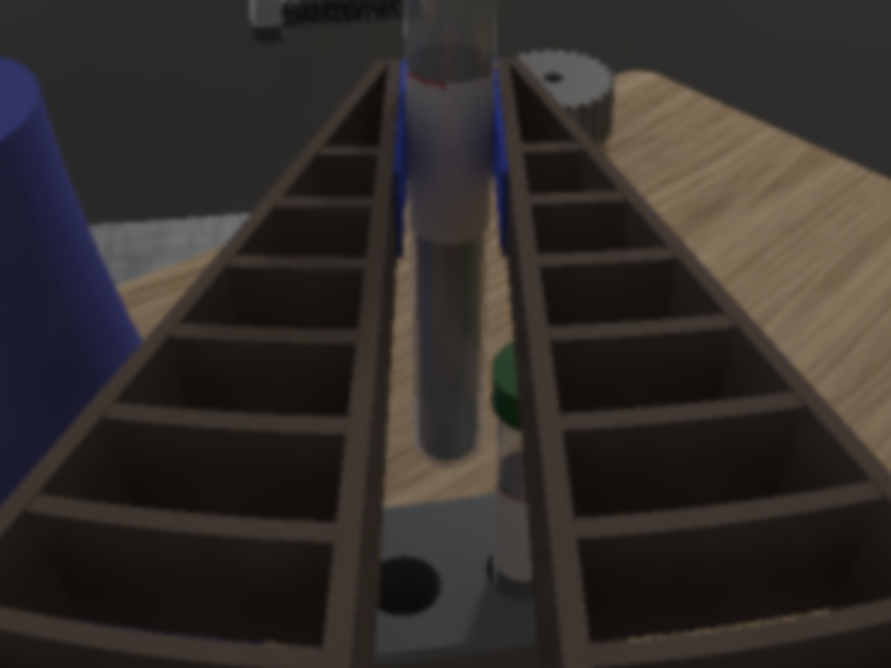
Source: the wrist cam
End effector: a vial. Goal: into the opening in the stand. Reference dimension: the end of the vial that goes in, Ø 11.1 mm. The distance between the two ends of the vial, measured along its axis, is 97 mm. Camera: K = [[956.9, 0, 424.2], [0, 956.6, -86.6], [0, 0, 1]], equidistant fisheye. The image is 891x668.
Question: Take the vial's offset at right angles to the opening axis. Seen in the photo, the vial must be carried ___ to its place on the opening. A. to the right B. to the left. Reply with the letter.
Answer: B

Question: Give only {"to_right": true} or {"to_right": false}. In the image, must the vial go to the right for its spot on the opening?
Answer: {"to_right": false}

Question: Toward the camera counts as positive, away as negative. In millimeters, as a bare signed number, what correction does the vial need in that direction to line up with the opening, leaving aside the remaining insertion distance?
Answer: 12
